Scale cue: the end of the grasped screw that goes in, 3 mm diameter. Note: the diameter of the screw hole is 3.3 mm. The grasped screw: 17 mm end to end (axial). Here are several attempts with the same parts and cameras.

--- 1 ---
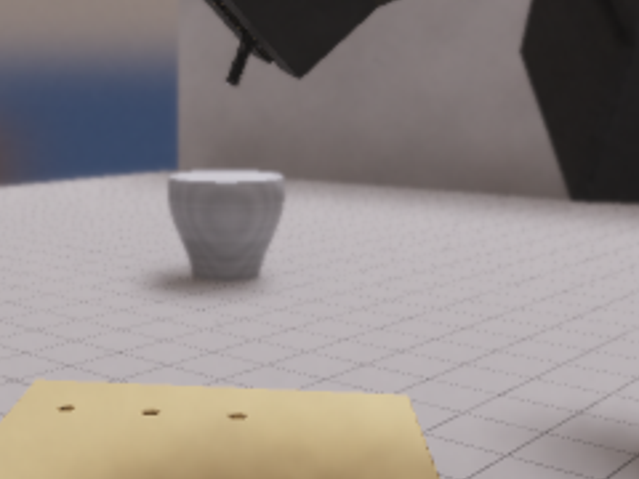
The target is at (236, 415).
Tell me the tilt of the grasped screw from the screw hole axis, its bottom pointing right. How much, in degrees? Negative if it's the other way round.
-20
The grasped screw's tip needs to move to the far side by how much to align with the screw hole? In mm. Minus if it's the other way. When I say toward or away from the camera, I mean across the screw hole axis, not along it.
-2.2
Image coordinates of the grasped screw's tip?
(231, 84)
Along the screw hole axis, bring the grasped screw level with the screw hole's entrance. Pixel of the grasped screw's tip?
(232, 412)
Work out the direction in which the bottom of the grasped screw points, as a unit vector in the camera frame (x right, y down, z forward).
[-0.32, 0.93, 0.19]

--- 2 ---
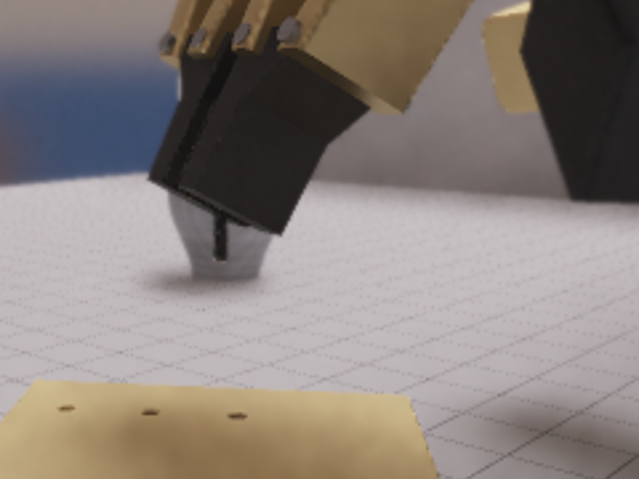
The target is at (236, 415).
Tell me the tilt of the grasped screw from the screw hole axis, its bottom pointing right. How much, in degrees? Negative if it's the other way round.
1
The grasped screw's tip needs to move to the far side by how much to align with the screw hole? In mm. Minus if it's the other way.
-5.0
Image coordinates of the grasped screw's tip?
(220, 260)
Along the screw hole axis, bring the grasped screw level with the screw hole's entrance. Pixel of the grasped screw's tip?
(221, 407)
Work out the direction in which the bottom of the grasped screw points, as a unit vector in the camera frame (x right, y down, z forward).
[0.01, 1.00, 0.03]

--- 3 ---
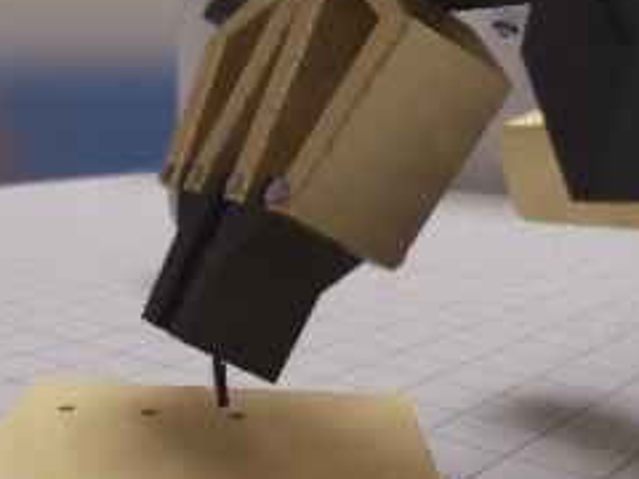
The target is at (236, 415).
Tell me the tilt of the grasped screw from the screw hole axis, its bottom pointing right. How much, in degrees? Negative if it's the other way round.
7
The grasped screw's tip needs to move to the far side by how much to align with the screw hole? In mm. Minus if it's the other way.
1.7
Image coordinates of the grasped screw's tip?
(223, 407)
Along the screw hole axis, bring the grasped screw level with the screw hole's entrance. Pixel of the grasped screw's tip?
(223, 418)
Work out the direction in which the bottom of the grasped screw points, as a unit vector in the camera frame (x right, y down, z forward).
[0.10, 0.95, -0.30]

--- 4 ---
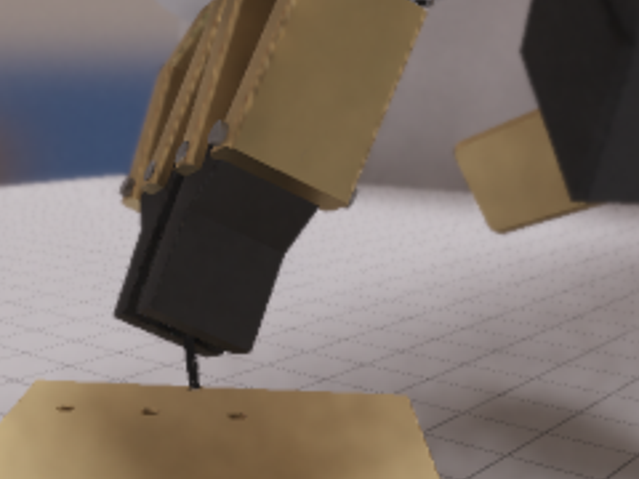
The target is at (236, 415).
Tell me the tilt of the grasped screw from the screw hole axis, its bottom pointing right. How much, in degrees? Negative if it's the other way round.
8
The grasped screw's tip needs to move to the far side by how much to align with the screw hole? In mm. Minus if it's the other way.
4.4
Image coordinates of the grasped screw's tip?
(195, 389)
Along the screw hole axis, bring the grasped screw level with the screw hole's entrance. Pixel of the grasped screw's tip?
(195, 422)
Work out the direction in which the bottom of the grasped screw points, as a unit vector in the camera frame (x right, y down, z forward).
[0.12, 0.97, -0.22]

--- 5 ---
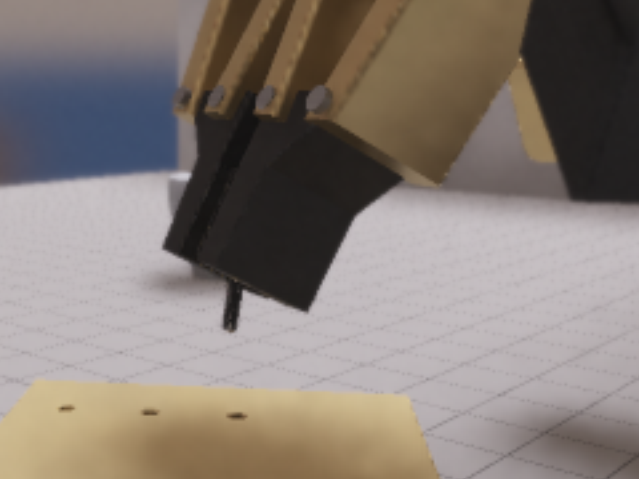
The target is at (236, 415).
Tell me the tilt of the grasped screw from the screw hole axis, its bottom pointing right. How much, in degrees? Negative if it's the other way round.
-8
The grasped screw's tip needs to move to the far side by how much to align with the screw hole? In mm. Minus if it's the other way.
3.6
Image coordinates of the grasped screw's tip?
(229, 328)
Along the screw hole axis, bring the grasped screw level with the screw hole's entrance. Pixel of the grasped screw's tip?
(229, 422)
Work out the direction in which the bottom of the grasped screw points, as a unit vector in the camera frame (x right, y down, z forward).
[-0.10, 0.95, 0.30]

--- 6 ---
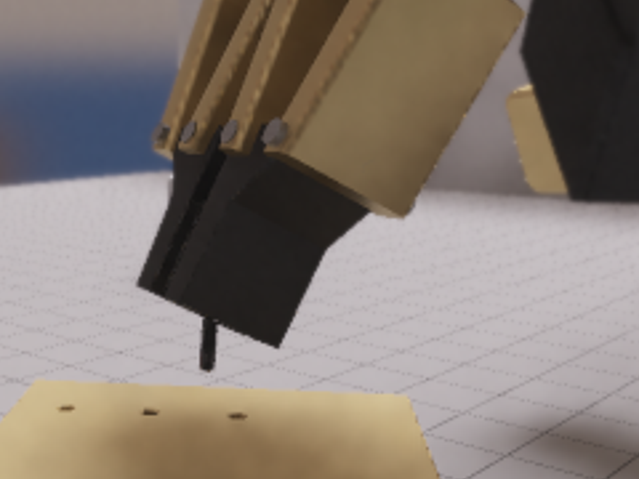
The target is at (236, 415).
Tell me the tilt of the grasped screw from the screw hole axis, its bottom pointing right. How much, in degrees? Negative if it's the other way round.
-4
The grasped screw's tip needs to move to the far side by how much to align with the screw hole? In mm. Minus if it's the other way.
7.3
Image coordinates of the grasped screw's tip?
(206, 368)
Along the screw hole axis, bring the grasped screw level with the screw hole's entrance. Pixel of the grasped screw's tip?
(206, 428)
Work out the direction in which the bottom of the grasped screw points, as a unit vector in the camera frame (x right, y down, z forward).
[-0.06, 0.98, 0.18]

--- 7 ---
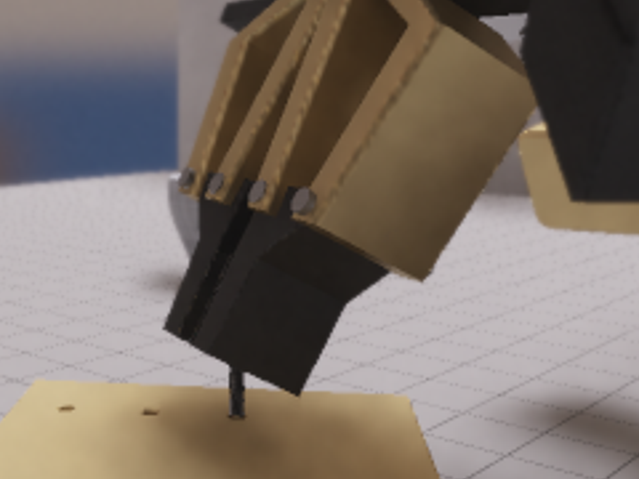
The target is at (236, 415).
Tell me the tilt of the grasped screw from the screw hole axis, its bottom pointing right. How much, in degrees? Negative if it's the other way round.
0
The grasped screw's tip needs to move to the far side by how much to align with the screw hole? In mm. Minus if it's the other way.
0.0
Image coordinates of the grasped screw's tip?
(236, 415)
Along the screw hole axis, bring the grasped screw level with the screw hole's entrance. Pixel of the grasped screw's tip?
(236, 415)
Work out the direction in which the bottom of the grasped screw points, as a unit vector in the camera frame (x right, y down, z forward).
[0.01, 1.00, 0.05]
